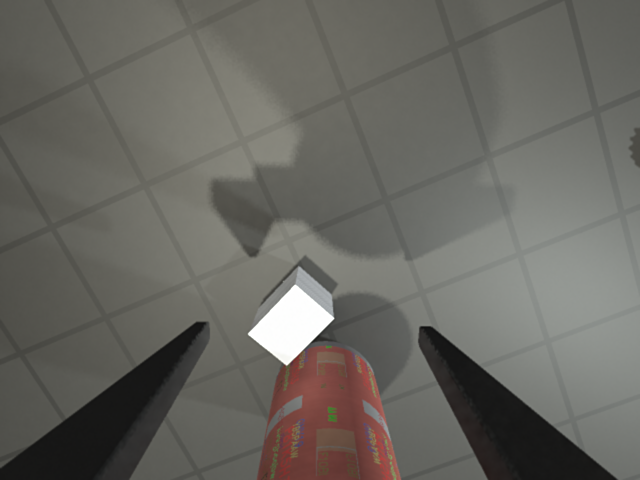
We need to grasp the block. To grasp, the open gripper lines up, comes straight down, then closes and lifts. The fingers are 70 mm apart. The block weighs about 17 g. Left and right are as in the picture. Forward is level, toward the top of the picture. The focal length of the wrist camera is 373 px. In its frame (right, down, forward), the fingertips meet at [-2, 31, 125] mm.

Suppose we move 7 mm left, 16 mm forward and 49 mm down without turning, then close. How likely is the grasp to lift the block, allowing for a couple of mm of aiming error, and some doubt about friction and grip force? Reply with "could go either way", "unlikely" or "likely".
unlikely

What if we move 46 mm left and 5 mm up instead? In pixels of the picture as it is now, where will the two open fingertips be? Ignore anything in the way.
[61, 338] and [280, 343]

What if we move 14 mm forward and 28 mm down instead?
[227, 266] and [402, 270]

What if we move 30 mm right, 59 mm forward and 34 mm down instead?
[301, 151] and [480, 156]

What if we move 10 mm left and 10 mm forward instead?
[176, 302] and [389, 307]

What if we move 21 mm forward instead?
[205, 271] and [422, 276]

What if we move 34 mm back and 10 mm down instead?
[222, 402] and [406, 406]

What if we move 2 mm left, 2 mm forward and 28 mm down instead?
[223, 294] and [395, 298]

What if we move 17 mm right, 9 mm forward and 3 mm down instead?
[261, 301] and [468, 305]
